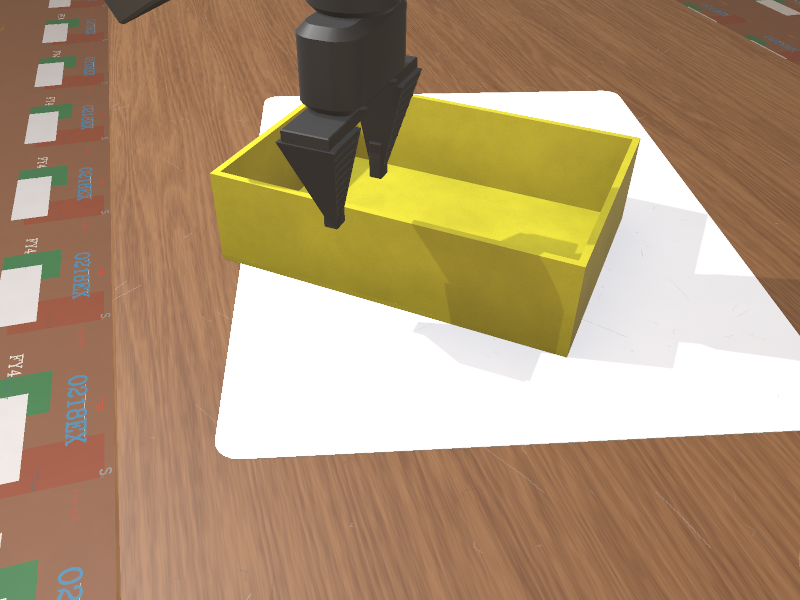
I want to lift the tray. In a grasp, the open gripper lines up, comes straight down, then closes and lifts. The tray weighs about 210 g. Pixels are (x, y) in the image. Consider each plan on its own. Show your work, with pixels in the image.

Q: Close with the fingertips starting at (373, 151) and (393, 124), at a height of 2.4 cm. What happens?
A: Way in: clear.
The fingers overlap it by 3.2 cm from their tips.
Width at the pads: 0.4 cm
Once gripped, the pads press on it about 5° from head-on.
Weight: about 210 g
Center of mass: (432, 210), 9.5 cm horizontally from the middle of where it's gripped
The pads can hold that.
Answer: It's held firmly, and lifts cleanly.

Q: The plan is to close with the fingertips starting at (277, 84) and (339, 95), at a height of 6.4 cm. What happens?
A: Way in: clear.
Between the pads: nothing. They close 0.9 cm short of it.
Answer: The fingers miss it, and close on air.

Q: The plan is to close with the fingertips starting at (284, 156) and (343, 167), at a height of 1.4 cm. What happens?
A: Way in: clear.
The fingers overlap it by 4.2 cm from their tips.
Width at the pads: 0.3 cm
Once gripped, the pads press on it head-on.
Weight: about 210 g
Center of mass: (432, 210), 10.6 cm horizontally from the middle of where it's gripped
The pads can hold that.
Answer: It's held firmly, and lifts cleanly.

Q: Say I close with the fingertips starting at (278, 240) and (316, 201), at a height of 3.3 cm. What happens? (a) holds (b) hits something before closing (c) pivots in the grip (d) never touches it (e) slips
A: Way in: clear.
The fingers overlap it by 2.4 cm from their tips.
Width at the pads: 0.4 cm
Once gripped, the pads press on it head-on.
Weight: about 210 g
Center of mass: (432, 210), 9.0 cm horizontally from the middle of where it's gripped
The pads can hold that.
Answer: a

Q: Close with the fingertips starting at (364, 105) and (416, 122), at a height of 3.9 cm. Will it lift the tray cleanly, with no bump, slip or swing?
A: Way in: a finger hits the tray at (420, 97).
Answer: No.
